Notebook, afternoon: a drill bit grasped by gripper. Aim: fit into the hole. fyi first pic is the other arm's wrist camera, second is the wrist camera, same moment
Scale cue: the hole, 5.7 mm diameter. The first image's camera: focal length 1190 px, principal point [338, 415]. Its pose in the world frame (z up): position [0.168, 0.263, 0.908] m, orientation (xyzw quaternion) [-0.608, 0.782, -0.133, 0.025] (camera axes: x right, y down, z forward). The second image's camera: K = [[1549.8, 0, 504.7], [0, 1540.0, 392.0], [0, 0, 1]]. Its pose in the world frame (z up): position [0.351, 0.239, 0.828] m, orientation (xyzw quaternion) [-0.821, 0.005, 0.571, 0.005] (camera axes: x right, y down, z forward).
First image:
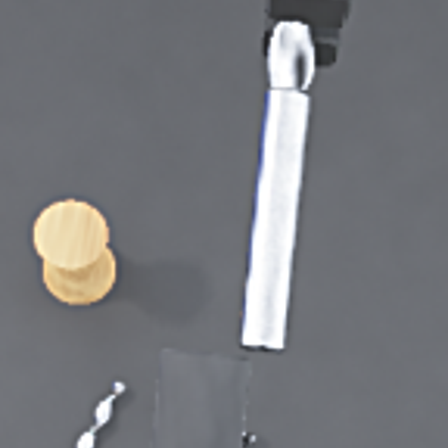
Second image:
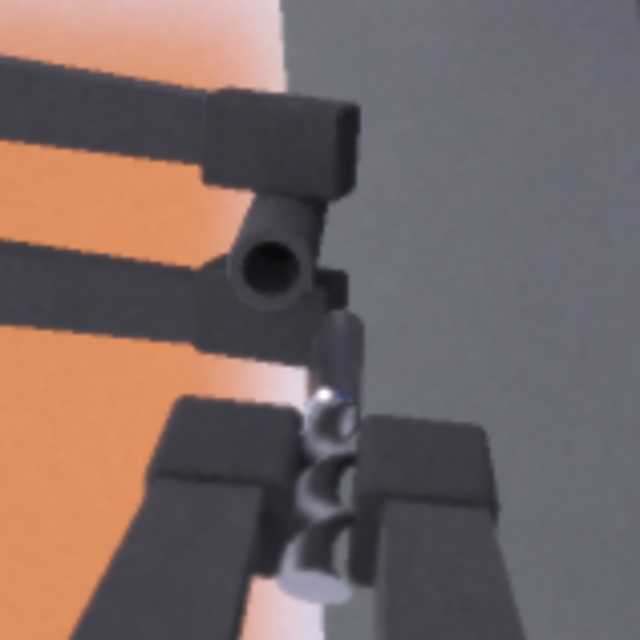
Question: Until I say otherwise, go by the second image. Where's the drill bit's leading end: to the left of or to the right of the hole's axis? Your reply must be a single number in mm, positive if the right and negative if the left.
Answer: +6.7
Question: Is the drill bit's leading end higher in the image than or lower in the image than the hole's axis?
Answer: Lower
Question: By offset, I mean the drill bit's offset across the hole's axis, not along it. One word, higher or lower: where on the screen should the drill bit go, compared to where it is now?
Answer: higher
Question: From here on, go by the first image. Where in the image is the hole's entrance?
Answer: [206, 352]
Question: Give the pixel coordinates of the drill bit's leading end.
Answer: [261, 351]
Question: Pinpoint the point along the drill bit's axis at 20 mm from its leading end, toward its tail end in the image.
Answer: [281, 158]
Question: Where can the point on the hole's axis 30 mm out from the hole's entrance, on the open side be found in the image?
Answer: [238, 44]
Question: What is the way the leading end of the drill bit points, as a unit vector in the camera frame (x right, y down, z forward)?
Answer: [-0.10, 0.99, 0.01]
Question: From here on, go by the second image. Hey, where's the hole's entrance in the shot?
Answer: [271, 269]
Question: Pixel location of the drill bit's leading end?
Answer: [341, 331]
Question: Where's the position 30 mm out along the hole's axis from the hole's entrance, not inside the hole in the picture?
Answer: [244, 355]
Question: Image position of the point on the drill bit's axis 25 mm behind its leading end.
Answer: [332, 411]
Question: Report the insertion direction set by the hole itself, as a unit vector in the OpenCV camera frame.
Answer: [-0.07, -0.31, 0.95]
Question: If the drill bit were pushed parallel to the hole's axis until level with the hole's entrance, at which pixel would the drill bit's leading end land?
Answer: [341, 329]
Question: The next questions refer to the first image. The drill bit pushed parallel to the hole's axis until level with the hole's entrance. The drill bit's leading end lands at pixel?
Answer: [260, 360]
